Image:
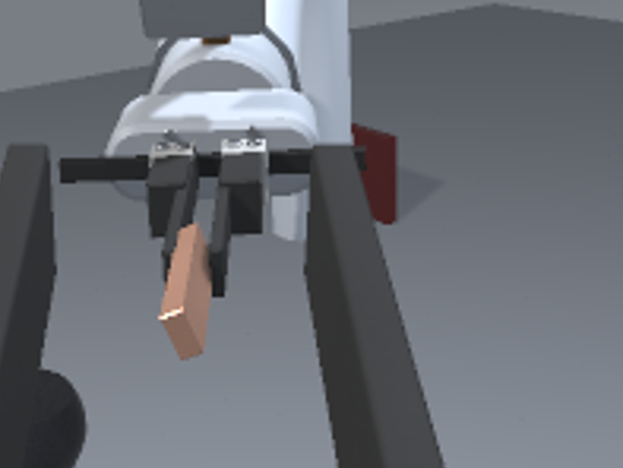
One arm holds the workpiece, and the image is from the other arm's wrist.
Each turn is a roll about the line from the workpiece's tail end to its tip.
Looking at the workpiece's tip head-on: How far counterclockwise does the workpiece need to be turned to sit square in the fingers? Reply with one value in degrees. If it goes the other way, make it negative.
-20
